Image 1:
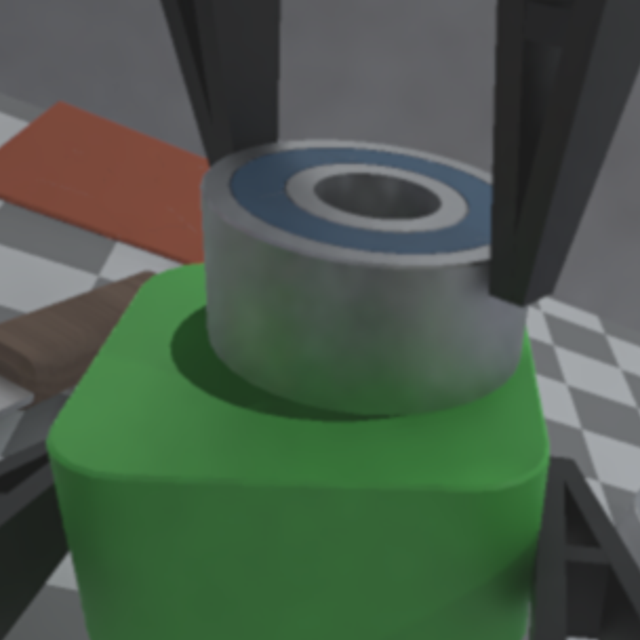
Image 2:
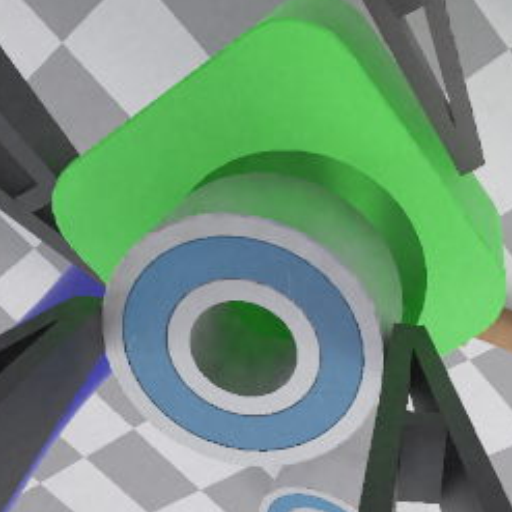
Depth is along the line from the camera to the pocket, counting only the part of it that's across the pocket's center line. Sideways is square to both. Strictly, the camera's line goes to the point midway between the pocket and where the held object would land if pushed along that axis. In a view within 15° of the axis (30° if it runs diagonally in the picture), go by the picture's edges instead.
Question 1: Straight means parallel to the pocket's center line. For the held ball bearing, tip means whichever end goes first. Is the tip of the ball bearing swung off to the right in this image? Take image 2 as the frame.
Yes.

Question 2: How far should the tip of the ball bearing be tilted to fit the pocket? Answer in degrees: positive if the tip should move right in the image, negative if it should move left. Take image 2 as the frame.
-3°

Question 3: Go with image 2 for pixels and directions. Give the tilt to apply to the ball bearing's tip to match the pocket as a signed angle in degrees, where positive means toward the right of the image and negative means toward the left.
-3°

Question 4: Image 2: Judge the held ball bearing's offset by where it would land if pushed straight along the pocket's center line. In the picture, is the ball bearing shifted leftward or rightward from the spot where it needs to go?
It's shifted leftward.

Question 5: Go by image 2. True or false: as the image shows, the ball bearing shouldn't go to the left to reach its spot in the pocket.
True

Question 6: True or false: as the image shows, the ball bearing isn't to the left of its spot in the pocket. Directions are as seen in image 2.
False

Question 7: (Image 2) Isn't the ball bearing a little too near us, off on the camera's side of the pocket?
No
